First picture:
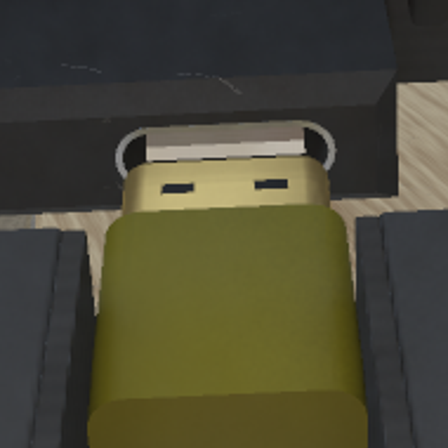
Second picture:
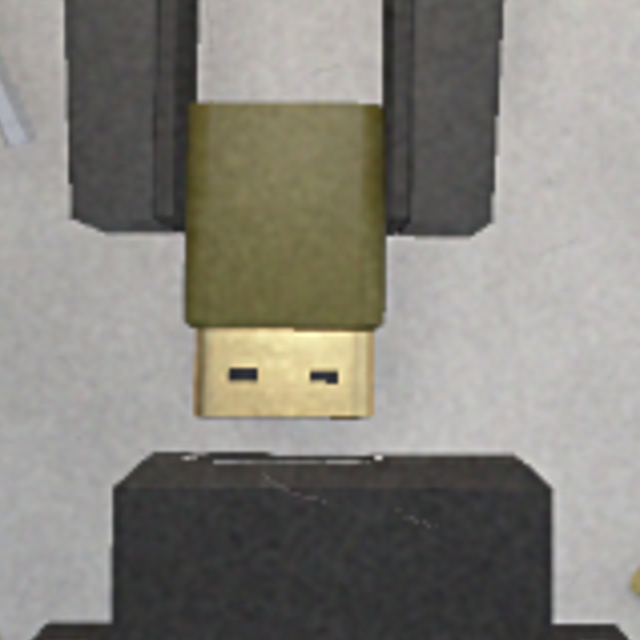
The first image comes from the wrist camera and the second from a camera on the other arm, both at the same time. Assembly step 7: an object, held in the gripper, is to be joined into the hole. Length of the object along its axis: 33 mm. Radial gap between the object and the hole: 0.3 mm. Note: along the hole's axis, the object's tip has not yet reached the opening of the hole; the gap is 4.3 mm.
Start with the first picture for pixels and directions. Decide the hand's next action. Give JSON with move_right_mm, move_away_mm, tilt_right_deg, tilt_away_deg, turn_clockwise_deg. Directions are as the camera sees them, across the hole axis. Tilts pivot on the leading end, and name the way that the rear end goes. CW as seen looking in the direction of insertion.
{"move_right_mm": 0.0, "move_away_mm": 0.0, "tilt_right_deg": 0, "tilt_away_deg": 0, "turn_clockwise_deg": 0}
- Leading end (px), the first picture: (225, 181)
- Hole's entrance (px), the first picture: (225, 155)
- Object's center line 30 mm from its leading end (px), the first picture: (227, 407)
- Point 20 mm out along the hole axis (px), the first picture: (226, 288)
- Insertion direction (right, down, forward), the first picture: [-0.01, -0.46, 0.89]
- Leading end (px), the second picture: (284, 417)
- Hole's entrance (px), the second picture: (283, 457)
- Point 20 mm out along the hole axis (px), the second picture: (285, 269)
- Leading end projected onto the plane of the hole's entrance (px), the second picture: (283, 457)
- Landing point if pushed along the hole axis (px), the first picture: (225, 155)
